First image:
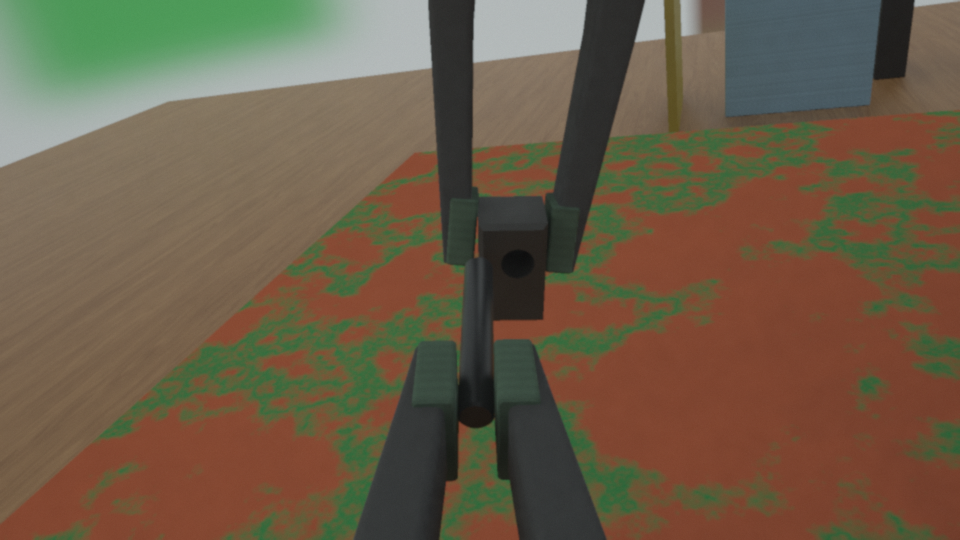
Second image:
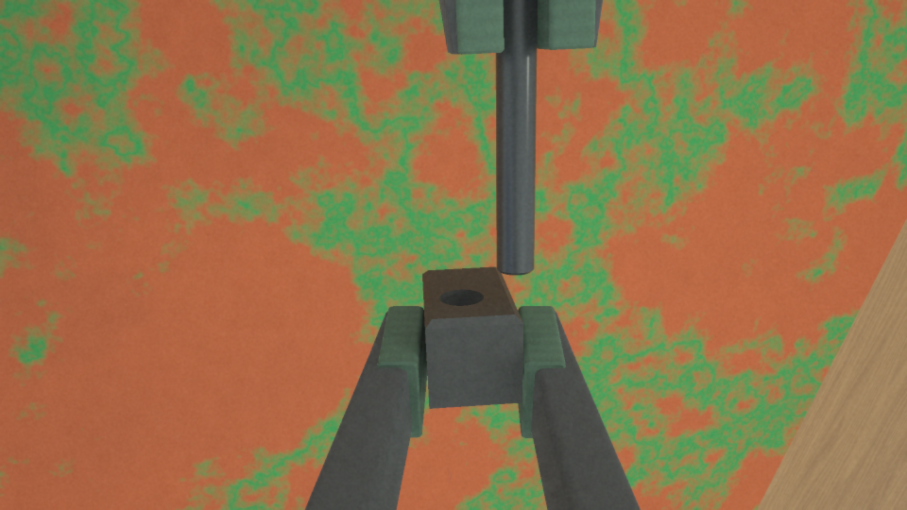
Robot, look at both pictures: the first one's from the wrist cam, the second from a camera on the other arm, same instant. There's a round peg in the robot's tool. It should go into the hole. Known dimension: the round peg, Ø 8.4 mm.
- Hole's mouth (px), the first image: (517, 264)
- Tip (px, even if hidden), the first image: (478, 267)
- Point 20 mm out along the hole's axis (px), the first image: (521, 301)
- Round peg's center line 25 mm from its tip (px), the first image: (477, 321)
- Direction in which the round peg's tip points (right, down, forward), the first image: [0.01, -0.57, 0.82]
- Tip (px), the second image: (515, 270)
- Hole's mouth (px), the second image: (461, 297)
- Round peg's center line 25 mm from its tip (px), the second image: (515, 157)
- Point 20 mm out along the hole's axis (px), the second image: (458, 212)
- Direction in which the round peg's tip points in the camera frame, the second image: [0.02, 0.97, 0.25]
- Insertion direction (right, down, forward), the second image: [0.04, 0.95, 0.30]
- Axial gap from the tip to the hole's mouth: 6.8 mm
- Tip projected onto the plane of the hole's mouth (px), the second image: (515, 299)
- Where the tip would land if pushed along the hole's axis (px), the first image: (478, 256)

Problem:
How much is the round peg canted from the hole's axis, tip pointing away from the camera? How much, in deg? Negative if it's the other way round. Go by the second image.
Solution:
-3

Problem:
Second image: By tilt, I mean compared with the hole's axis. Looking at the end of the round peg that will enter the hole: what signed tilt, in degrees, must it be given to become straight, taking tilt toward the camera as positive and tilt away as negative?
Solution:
-3°

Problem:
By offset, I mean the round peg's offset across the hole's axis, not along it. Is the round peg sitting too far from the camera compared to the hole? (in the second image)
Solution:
No

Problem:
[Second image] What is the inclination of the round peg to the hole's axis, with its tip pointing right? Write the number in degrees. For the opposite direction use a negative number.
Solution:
-1

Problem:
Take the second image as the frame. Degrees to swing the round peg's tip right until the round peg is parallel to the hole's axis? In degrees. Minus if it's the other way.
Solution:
+1

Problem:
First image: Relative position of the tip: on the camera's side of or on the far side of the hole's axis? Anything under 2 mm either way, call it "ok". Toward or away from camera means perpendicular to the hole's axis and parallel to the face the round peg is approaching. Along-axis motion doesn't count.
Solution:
Camera's side

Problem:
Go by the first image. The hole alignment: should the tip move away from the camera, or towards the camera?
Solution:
Away
